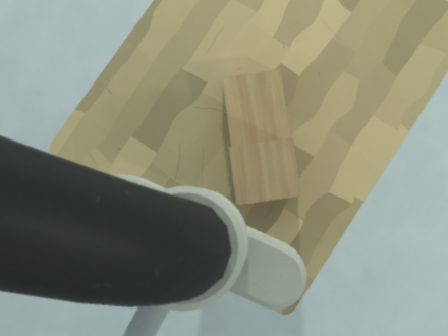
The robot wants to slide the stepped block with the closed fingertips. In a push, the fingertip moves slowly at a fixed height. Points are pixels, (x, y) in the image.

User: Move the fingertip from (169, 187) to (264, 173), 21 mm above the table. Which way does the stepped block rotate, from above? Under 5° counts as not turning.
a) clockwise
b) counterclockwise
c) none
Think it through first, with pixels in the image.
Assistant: In the image, it goes mostly right.
The center of mass is at (262, 153).
The push's line passes below the center of mass.
Pushing right, below the center of mass, turns it counterclockwise.
Answer: b
